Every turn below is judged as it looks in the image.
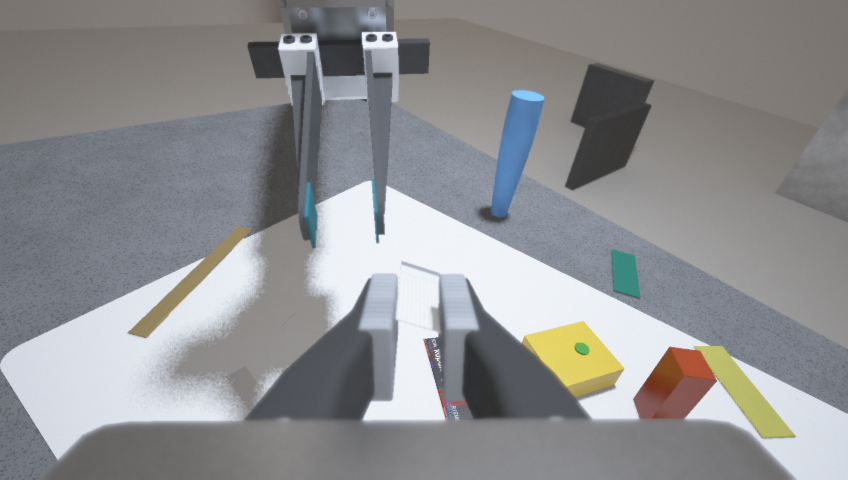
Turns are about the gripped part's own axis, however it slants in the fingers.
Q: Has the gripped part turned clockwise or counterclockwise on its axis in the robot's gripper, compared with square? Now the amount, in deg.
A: Clockwise, 19 degrees

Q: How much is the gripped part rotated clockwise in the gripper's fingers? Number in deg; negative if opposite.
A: 19
